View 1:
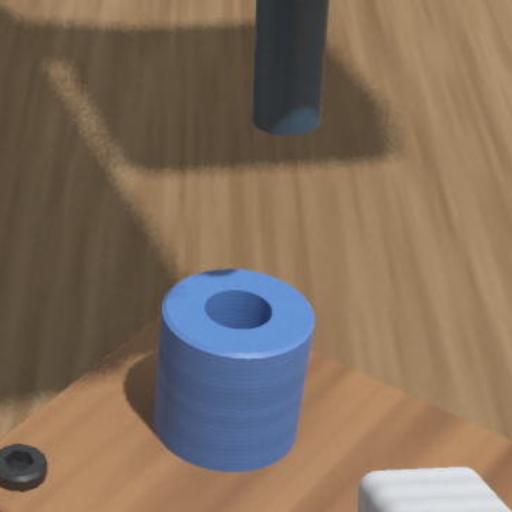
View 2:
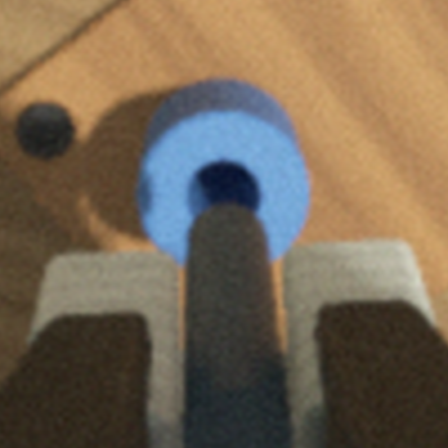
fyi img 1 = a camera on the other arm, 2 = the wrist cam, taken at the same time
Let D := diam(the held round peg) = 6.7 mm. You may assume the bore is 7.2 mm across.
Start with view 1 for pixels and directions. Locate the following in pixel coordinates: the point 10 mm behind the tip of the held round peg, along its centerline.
(291, 24)

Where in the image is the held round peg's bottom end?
(286, 118)

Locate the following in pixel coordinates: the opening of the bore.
(238, 309)

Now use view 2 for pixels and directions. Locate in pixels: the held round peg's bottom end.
(227, 243)

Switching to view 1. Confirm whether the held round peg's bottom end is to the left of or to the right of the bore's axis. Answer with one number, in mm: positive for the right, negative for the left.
2

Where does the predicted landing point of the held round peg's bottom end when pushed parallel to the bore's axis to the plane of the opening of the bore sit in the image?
(261, 306)

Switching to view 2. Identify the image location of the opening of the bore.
(223, 196)

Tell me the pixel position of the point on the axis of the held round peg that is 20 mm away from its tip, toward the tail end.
(233, 358)

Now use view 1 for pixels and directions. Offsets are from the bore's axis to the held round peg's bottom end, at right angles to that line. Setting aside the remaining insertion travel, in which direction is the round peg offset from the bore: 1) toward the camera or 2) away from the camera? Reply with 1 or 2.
2

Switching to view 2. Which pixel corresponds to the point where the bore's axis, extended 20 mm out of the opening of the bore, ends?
(227, 265)

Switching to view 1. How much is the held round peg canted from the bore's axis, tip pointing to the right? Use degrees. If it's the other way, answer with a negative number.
4.1

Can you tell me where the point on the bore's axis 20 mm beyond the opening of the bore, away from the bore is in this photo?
(258, 143)

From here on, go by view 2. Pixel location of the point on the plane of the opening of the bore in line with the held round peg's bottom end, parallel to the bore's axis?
(222, 169)

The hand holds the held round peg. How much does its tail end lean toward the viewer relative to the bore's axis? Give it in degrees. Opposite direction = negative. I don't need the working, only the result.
-4.5

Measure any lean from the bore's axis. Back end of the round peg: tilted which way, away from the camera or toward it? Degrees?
Away from the camera, 4.5°
